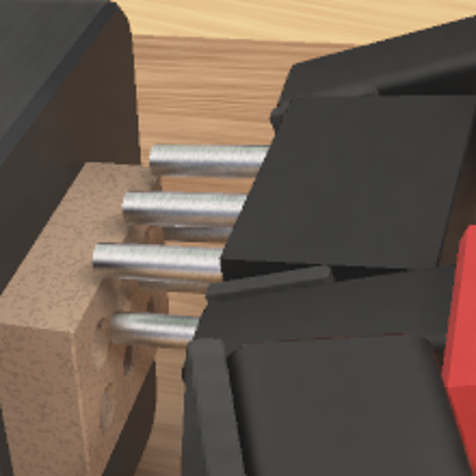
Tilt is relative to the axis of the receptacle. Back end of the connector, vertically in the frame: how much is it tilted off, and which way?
3°, up
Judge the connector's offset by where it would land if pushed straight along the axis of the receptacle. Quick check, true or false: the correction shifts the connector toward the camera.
False
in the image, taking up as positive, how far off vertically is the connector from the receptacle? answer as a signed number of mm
+13 mm
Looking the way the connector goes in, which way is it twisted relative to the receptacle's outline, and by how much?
Counterclockwise, 4°
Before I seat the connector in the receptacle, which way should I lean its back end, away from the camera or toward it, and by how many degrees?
Away from the camera, by 6 degrees.
